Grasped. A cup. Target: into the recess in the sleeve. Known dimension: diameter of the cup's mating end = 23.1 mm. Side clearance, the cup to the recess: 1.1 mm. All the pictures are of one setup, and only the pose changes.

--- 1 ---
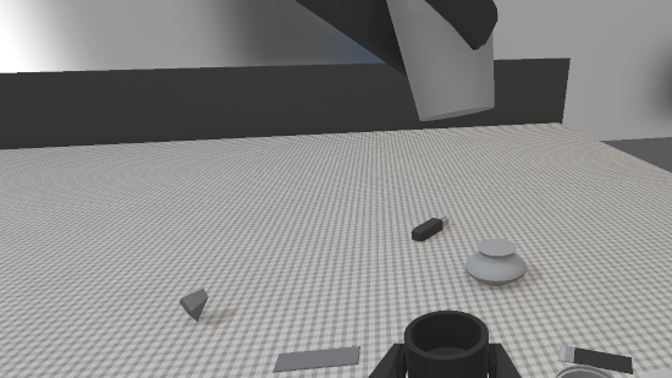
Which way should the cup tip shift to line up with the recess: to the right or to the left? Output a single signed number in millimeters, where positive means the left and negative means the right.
5.4
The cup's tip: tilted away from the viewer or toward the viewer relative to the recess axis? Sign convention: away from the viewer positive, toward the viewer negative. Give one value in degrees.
-9

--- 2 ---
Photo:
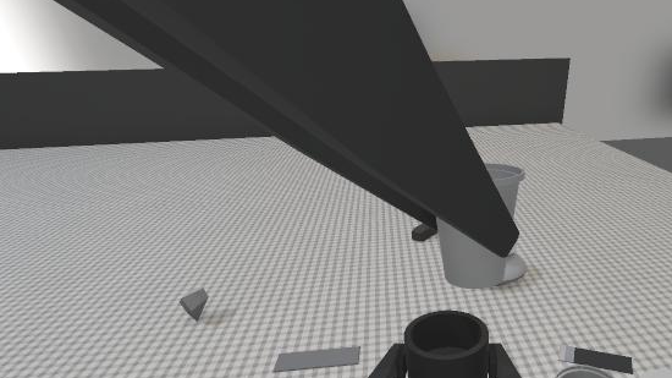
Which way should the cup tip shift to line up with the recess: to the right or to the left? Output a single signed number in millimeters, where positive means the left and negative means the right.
10.8
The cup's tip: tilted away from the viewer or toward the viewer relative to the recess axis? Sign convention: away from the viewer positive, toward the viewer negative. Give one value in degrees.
-2
